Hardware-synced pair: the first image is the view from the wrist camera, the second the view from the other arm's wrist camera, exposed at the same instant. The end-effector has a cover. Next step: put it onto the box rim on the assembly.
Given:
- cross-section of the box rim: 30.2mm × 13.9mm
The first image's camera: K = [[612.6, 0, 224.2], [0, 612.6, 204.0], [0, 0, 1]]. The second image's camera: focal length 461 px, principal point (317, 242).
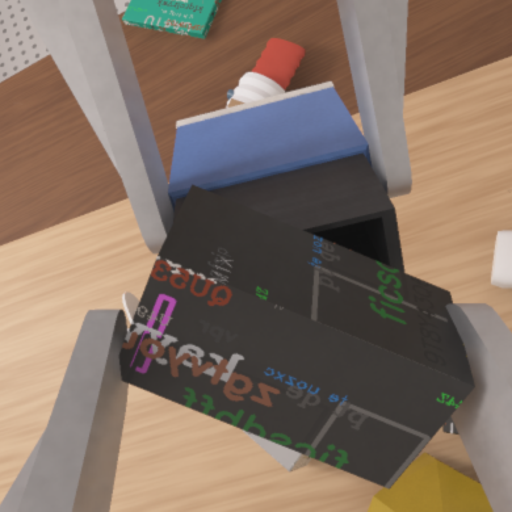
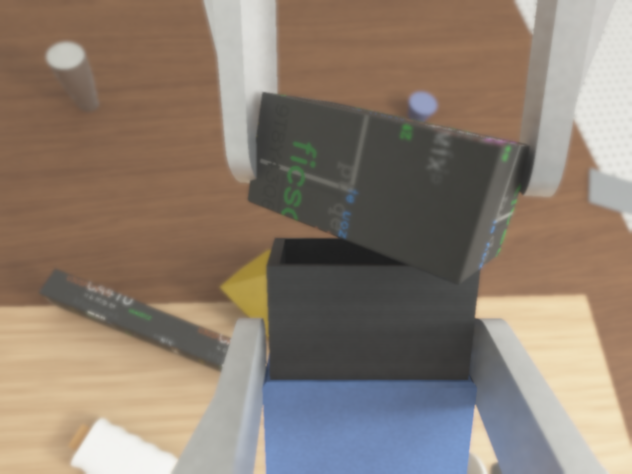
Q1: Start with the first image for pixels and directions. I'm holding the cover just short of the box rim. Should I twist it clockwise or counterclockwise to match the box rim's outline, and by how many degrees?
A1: Counterclockwise, 35 degrees.

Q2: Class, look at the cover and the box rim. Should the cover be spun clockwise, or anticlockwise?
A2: anticlockwise

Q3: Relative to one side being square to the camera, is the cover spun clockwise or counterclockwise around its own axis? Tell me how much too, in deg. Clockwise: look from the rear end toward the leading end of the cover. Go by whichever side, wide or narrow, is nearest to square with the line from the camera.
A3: clockwise, 18 degrees

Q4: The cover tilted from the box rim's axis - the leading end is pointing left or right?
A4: right

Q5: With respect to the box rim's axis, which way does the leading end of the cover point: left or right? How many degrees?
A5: right, 11 degrees

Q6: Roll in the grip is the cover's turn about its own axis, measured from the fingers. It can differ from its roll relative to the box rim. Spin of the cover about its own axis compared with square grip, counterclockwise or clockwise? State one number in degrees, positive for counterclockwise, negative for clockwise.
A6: -21

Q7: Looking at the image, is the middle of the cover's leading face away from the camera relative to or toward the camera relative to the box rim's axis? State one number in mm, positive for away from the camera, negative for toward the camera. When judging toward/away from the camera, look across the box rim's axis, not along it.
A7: -0.6
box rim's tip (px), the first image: (290, 278)
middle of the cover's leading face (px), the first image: (292, 290)
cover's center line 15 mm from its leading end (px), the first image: (283, 371)
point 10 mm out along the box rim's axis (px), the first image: (300, 324)
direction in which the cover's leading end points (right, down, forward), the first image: [0.17, -0.46, 0.87]
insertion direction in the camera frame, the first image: [-0.02, -0.45, 0.89]
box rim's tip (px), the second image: (368, 250)
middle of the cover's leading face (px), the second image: (369, 228)
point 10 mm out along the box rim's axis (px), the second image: (370, 186)
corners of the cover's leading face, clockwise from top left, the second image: (246, 202), (313, 192), (497, 256), (458, 286)
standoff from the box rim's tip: 3.6 mm
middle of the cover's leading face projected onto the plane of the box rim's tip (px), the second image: (369, 251)
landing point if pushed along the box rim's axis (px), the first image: (289, 274)

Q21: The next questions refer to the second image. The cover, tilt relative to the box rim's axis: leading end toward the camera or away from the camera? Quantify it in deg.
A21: away, 1 degree
